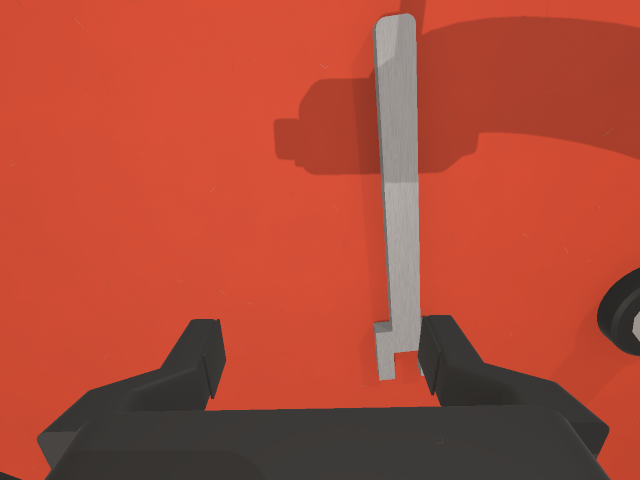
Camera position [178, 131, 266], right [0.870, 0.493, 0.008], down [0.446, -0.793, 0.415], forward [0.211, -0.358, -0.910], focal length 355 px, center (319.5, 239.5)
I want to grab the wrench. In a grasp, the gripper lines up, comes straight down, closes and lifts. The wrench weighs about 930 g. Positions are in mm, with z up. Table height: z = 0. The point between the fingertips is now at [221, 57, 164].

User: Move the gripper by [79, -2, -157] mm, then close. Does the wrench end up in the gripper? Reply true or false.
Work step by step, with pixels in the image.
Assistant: Open fingertips: [358, 249] and [446, 247]
Their height above the table: 6 mm
Way in: clear.
The fingers overlap it by 8 mm from their tips.
Width at the pads: 26 mm
Once gripped, the pads press on it about 5° from head-on.
Weight: about 930 g
Center of mass: [401, 248], 2 mm horizontally from the middle of where it's gripped
The pads can hold that.
Answer: true

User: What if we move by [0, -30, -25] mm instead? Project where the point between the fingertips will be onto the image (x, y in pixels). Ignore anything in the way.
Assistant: [288, 347]

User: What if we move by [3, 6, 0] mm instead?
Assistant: [337, 328]
